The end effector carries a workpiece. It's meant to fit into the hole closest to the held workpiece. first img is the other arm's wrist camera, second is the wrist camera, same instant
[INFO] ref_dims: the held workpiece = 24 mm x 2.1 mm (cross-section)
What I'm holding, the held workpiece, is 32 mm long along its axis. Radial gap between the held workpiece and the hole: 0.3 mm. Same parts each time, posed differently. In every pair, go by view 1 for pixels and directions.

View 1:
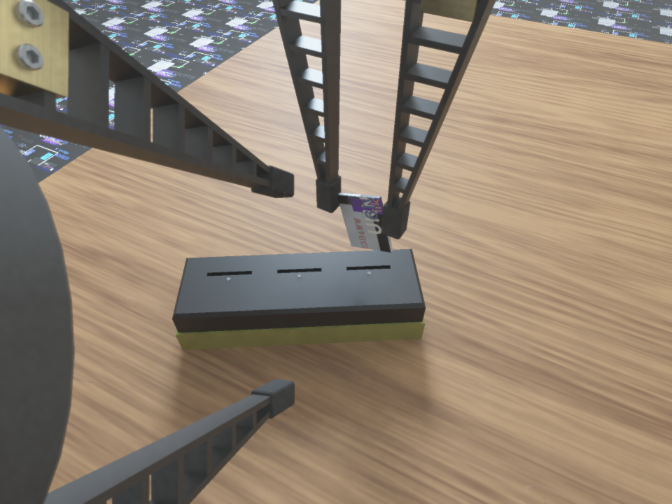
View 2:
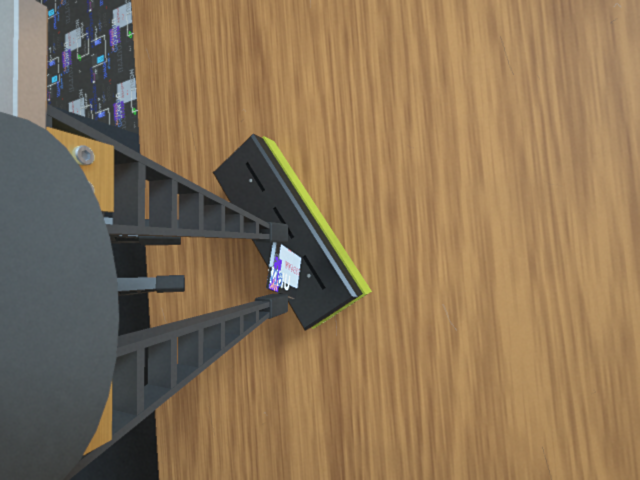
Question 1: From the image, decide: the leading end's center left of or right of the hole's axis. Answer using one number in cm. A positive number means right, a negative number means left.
0.09
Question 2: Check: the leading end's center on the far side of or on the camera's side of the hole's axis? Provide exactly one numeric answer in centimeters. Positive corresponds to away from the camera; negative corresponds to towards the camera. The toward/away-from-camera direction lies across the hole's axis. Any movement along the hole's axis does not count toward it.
-0.31
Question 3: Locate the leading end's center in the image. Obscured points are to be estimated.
x=371, y=248
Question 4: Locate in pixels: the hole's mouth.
x=368, y=267
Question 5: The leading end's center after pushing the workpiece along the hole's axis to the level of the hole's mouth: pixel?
x=369, y=272
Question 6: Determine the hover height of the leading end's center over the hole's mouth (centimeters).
1.87 cm

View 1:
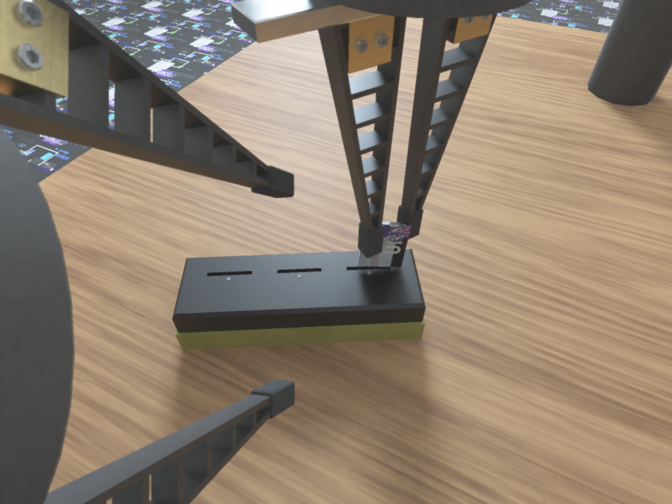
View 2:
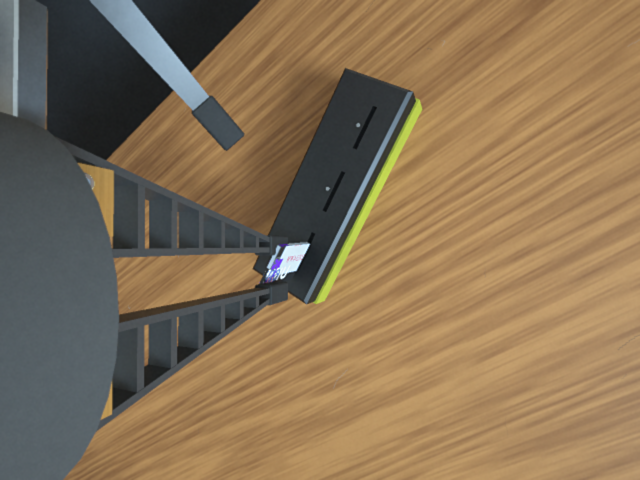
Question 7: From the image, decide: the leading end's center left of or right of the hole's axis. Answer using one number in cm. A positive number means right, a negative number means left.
0.59
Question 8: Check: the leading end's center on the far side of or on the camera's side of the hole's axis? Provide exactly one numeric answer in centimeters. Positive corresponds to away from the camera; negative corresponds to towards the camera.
0.12
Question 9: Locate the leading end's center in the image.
x=379, y=265
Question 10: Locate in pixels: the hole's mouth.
x=368, y=267
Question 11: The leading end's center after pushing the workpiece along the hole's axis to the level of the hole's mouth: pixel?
x=379, y=267
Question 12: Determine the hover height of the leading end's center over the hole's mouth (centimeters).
0.15 cm

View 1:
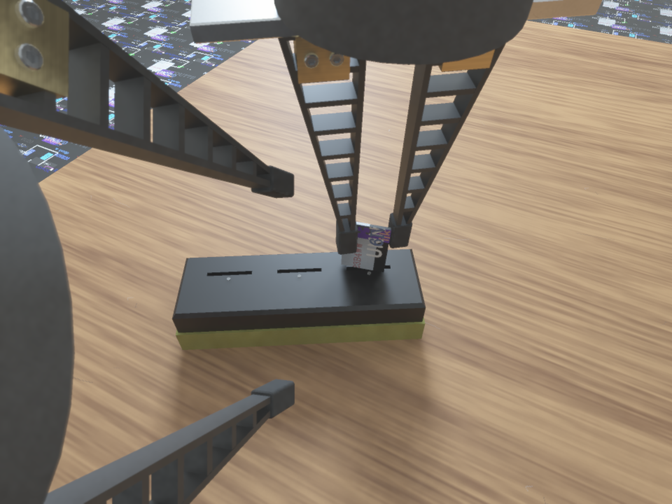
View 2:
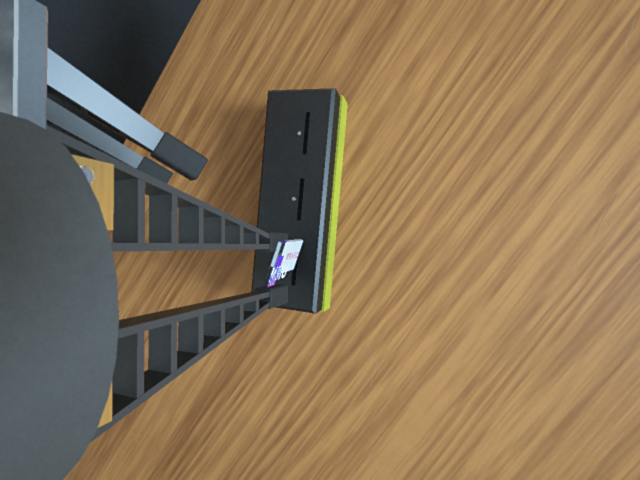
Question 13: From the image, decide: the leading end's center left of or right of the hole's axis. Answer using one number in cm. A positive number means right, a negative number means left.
-0.32
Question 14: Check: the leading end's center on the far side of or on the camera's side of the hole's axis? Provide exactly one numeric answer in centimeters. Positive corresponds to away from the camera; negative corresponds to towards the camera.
-0.05
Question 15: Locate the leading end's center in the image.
x=362, y=267
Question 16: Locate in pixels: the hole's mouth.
x=368, y=267
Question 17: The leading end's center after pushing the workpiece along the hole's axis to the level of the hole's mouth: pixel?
x=362, y=268
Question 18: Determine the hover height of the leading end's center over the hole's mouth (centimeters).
0.06 cm

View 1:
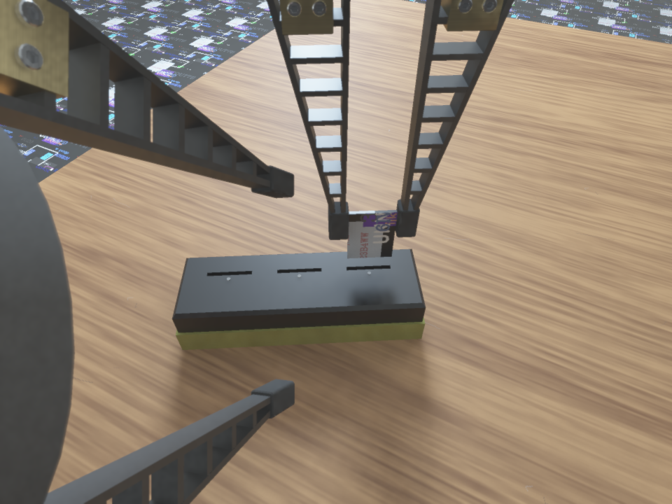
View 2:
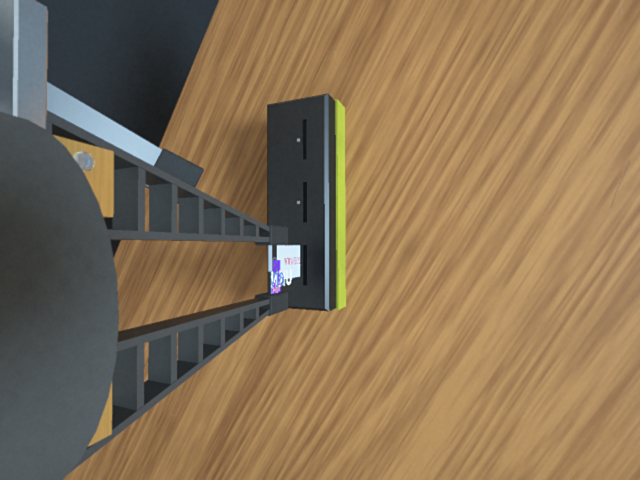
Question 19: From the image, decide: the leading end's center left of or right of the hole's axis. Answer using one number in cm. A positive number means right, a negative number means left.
0.00
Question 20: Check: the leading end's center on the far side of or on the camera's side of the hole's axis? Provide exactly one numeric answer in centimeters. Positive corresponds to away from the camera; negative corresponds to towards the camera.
0.00
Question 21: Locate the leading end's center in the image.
x=369, y=256
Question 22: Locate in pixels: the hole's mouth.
x=368, y=267
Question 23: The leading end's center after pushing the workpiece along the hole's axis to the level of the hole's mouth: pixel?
x=368, y=267
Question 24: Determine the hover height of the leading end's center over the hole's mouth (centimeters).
0.92 cm

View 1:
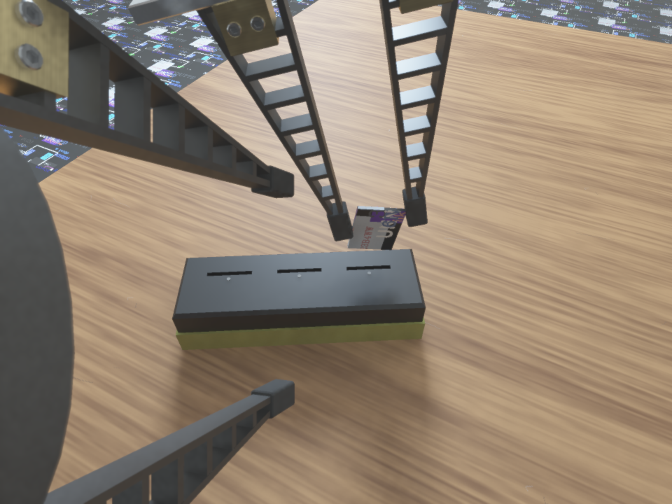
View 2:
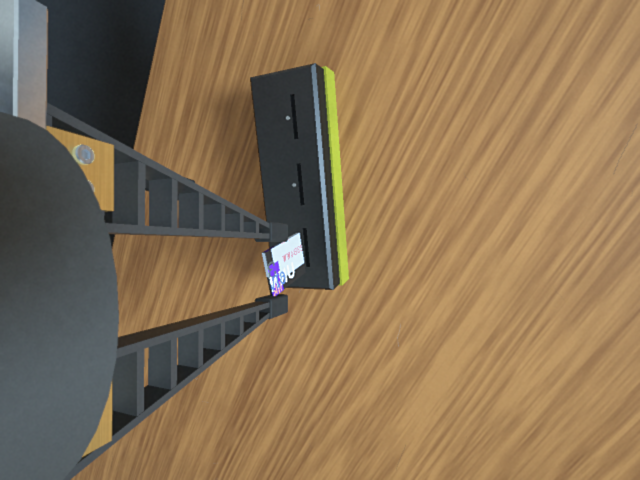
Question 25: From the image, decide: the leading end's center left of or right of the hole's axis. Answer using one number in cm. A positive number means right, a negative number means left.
-0.03
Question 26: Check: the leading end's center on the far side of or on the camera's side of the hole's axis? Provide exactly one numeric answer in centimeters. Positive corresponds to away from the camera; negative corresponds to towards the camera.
0.25
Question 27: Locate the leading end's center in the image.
x=369, y=247
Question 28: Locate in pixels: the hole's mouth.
x=368, y=267
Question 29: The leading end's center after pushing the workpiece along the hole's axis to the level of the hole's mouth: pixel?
x=368, y=264
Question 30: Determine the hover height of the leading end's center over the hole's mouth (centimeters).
1.32 cm

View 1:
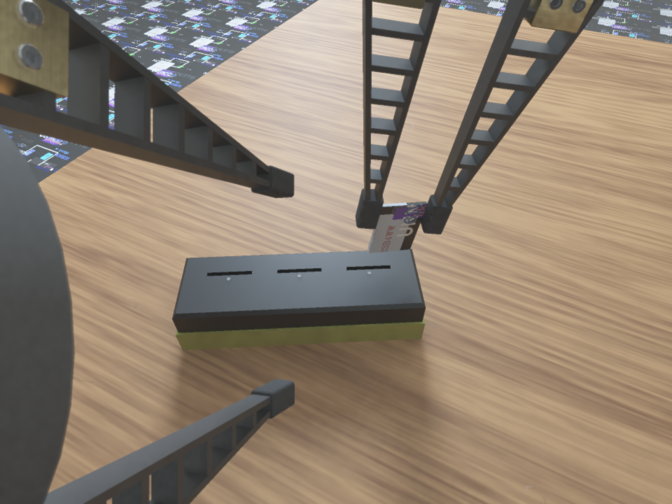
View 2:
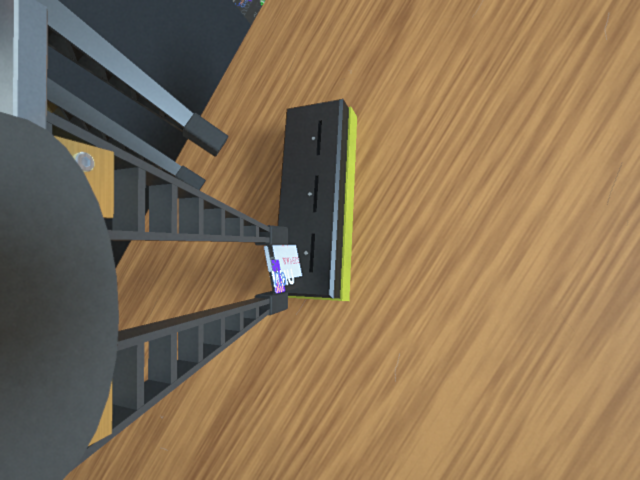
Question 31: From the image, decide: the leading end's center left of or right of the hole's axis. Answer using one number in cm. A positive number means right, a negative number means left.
0.99
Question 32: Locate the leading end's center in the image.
x=388, y=250
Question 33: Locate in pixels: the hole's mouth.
x=368, y=267
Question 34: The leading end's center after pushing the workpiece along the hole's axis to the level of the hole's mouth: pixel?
x=386, y=269
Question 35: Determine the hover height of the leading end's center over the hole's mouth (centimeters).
1.50 cm
